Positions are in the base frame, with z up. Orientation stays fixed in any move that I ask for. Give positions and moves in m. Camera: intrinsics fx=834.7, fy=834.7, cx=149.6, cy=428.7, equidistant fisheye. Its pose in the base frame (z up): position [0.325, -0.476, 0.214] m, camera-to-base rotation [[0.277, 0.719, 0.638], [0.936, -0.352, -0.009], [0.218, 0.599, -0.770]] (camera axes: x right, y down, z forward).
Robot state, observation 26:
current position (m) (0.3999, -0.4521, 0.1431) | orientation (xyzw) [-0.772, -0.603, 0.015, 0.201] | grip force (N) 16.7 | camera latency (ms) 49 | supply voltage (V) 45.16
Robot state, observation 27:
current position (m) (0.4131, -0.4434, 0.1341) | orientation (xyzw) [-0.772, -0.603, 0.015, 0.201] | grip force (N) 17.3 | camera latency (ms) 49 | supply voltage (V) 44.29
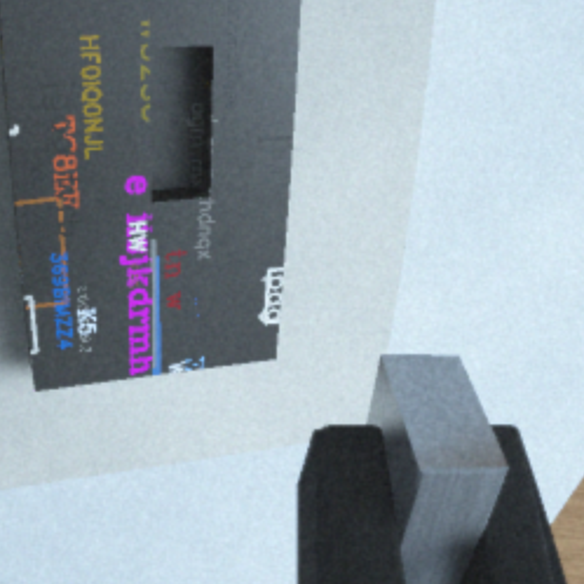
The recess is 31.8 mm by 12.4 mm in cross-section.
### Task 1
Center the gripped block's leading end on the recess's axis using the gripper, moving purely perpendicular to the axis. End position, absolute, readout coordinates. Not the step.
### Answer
(0.3829, -0.4517, 0.1341)
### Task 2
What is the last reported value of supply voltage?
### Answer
44.29 V
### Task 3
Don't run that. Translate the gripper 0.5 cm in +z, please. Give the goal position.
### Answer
(0.4131, -0.4434, 0.1391)
